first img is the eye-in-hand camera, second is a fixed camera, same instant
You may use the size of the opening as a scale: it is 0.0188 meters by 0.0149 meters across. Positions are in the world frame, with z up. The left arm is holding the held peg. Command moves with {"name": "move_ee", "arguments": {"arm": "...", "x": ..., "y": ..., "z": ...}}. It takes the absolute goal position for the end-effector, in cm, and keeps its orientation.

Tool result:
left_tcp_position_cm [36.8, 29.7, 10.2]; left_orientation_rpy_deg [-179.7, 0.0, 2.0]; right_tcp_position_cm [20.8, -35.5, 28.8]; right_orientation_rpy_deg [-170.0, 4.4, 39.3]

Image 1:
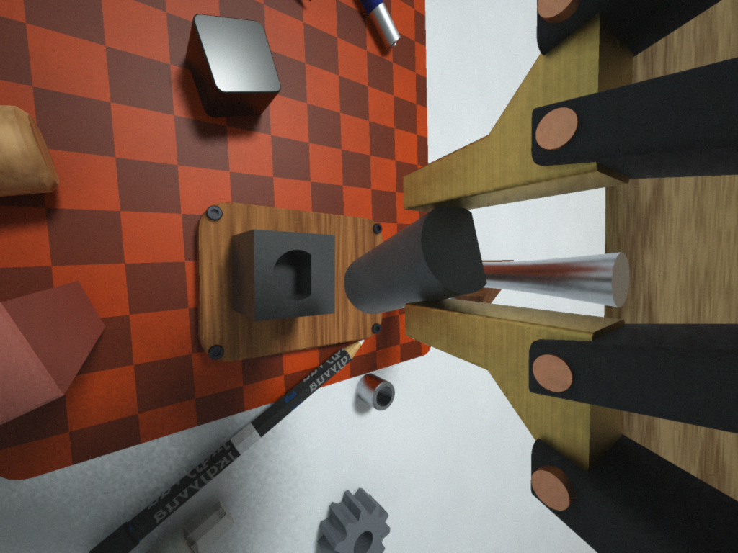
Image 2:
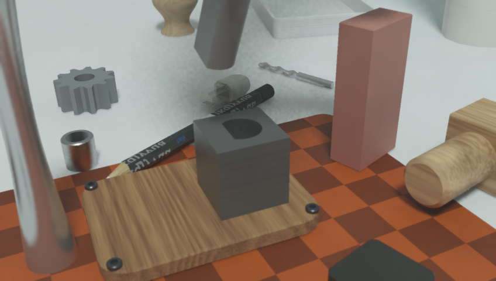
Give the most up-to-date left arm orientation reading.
[-179.7, 0.0, 2.0]
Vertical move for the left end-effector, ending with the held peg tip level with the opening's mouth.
{"name": "move_ee", "arguments": {"arm": "left", "x": 36.8, "y": 29.7, "z": 6.9}}
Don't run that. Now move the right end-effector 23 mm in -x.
{"name": "move_ee", "arguments": {"arm": "right", "x": 18.5, "y": -35.5, "z": 28.8}}
